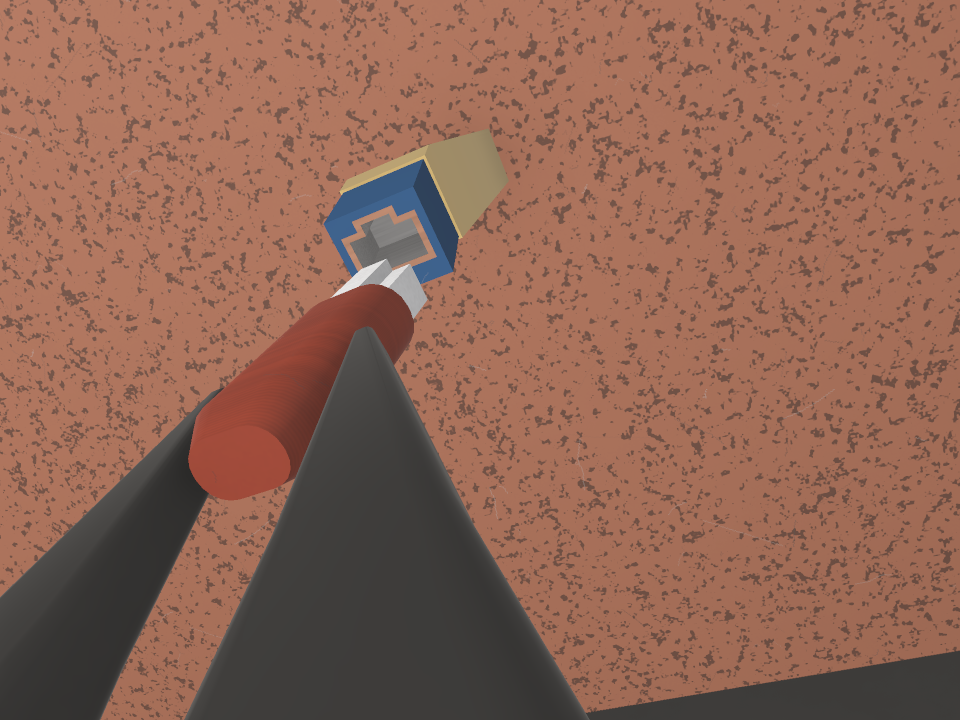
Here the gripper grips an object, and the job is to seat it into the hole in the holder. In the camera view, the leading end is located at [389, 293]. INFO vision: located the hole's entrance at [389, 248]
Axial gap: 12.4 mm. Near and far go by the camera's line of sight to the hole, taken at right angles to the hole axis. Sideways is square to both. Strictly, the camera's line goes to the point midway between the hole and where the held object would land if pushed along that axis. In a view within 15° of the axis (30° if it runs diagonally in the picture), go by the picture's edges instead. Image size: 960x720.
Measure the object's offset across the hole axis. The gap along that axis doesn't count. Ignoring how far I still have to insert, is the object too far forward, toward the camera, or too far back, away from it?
It's too far back.
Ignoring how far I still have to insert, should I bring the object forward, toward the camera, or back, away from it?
I should bring it forward.
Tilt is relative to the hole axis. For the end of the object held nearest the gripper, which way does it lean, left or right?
left
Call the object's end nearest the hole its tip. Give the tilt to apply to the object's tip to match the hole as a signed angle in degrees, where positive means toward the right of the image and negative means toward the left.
-10°
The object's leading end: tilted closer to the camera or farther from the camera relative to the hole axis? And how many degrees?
0°
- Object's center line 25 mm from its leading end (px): [335, 353]
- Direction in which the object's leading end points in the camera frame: [0.19, -0.41, 0.89]
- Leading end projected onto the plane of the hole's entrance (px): [398, 265]
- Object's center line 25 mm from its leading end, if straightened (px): [365, 366]
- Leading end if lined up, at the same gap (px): [379, 274]
